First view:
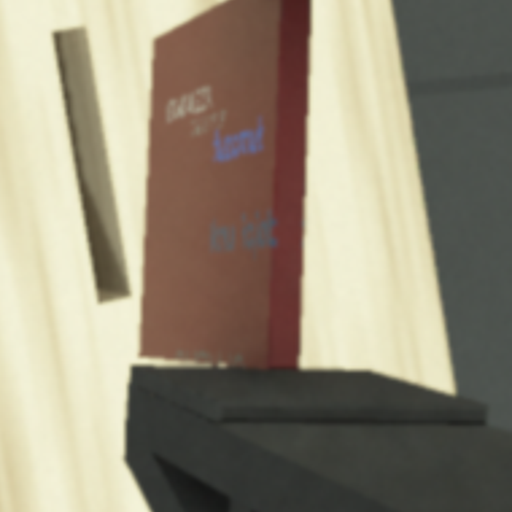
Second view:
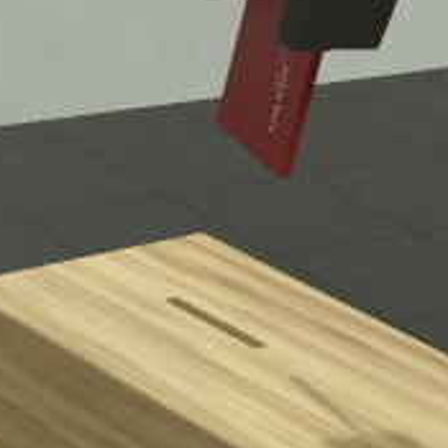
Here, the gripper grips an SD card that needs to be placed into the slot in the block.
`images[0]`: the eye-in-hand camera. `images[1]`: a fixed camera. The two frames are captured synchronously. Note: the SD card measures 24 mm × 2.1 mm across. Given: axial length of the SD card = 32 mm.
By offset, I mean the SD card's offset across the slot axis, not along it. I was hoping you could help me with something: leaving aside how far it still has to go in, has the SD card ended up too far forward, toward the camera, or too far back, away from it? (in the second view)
back
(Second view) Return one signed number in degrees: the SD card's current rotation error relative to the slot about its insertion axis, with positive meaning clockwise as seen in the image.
14
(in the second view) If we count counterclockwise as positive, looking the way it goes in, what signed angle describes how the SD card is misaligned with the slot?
-14°
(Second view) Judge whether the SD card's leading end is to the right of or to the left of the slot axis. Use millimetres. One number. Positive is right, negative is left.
1.6
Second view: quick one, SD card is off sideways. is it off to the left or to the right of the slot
to the right
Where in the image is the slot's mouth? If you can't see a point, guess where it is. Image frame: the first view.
x=91, y=164
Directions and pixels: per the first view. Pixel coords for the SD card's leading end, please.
x=158, y=197
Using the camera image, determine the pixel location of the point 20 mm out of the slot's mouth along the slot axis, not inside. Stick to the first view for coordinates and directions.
x=158, y=167
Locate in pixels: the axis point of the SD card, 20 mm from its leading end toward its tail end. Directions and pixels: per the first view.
x=234, y=180
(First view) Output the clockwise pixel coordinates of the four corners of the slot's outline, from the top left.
x=50, y=30, x=86, y=24, x=132, y=297, x=97, y=304
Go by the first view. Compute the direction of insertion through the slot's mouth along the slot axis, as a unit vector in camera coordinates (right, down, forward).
[-0.41, 0.04, 0.91]
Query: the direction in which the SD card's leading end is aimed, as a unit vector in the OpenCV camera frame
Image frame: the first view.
[-0.36, 0.13, 0.93]
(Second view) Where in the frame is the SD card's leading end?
x=251, y=149
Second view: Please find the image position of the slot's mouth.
x=214, y=322
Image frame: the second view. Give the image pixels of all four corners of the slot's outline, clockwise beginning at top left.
x=162, y=299, x=176, y=296, x=269, y=345, x=255, y=349
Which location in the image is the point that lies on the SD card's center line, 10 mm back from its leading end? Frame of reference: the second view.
x=266, y=95
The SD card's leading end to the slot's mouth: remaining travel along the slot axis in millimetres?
30.9 mm
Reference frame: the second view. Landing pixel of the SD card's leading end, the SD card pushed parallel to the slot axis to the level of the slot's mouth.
x=225, y=315
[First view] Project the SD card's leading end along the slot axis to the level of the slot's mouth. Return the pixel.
x=54, y=188
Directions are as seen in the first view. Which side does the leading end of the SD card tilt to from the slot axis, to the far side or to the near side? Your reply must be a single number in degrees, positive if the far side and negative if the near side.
3
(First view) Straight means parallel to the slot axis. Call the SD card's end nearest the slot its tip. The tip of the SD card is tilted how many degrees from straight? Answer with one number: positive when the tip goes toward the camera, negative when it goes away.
-3°
